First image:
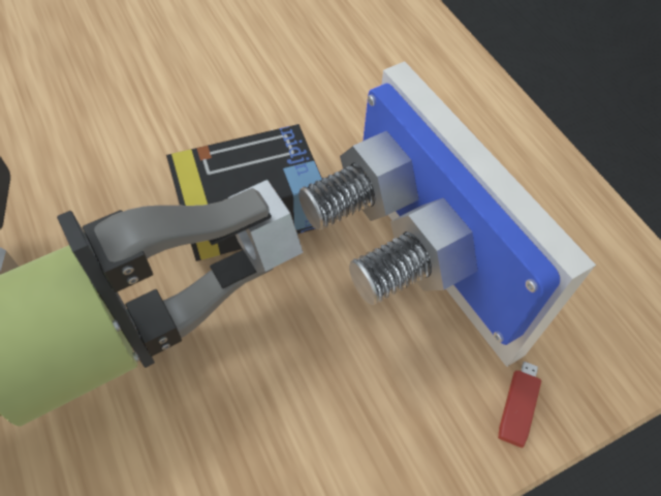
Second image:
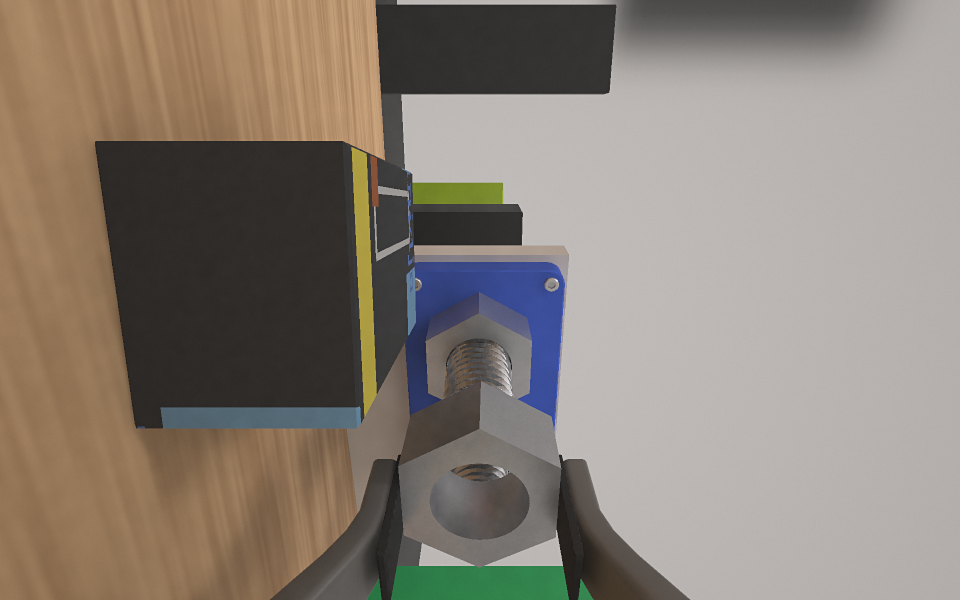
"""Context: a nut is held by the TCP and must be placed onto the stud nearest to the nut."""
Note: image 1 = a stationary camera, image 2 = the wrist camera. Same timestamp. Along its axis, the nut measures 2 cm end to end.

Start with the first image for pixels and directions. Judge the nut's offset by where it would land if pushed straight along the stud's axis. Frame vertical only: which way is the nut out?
Toward the top
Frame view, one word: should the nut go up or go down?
down
